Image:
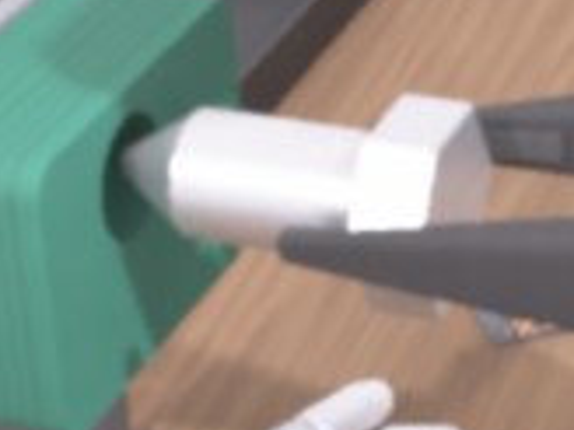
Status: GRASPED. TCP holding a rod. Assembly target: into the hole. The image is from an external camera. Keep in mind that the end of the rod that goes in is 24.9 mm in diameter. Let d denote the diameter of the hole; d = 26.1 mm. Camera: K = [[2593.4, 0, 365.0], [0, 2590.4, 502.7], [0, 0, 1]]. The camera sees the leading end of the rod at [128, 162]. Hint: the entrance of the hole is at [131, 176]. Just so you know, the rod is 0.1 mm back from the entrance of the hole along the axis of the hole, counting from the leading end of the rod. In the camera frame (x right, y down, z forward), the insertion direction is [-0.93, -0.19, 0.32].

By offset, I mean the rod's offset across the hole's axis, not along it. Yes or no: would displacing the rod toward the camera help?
No
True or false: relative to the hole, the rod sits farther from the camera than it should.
False
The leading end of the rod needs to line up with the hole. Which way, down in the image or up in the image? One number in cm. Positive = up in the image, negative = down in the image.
-0.3
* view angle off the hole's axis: 65°
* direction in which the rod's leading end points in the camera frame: [-0.93, -0.19, 0.32]
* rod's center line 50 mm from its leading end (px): [368, 200]
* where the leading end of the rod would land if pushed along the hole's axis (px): [127, 161]
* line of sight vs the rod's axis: 65°
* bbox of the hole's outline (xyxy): [100, 110, 160, 242]
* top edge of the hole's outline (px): [141, 110]
